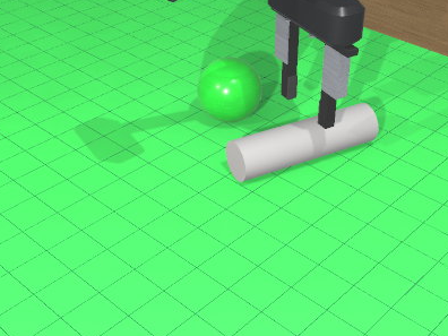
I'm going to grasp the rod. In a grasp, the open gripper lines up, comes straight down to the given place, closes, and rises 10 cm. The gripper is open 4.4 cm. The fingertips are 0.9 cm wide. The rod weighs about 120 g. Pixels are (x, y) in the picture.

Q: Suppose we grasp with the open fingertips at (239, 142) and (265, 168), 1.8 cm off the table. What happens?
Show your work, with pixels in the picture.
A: Way in: clear.
The fingers overlap it by 1.8 cm from their tips.
Width at the pads: 3.5 cm
Once gripped, the pads press on it about 5° from head-on.
Weight: about 120 g
Center of mass: (303, 140), 5.1 cm horizontally from the middle of where it's gripped
The pads can hold that.
Answer: It's held firmly, and lifts cleanly.
